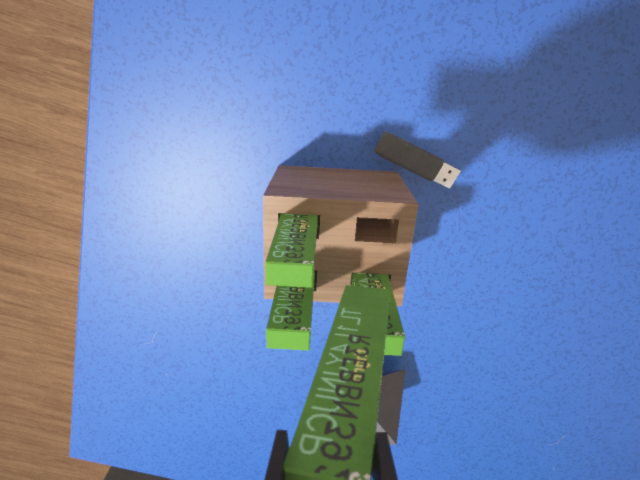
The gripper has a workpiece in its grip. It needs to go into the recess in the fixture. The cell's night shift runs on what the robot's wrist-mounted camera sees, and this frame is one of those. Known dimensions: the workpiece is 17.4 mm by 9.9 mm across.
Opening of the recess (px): (376, 230)
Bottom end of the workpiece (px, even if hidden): (367, 297)
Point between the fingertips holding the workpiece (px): (331, 447)
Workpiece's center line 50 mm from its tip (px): (348, 383)
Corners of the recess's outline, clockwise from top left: (356, 217), (399, 219), (395, 243), (354, 241)
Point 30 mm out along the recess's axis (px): (385, 259)
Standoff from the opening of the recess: 37.5 mm
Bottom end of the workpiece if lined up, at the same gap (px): (387, 268)
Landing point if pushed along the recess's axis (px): (360, 255)
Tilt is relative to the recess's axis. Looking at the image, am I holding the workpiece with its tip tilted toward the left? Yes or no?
No
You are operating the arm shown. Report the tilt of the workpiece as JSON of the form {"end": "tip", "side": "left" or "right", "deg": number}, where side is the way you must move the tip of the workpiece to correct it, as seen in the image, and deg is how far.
{"end": "tip", "side": "left", "deg": 10}
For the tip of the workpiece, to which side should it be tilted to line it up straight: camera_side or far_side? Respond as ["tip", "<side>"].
["tip", "camera_side"]
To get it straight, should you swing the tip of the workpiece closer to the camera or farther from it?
closer
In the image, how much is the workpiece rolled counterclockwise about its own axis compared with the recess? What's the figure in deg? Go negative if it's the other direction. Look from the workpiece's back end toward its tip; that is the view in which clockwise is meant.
+3
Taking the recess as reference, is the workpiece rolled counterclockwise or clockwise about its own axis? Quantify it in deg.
Counterclockwise, 3°
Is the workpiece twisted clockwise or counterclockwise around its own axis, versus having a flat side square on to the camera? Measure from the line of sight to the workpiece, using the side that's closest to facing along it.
Counterclockwise
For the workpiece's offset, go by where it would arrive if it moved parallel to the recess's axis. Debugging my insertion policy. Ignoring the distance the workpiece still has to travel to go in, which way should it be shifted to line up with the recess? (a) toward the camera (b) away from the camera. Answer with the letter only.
a
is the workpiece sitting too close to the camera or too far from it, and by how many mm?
too far from the camera, 11.1 mm
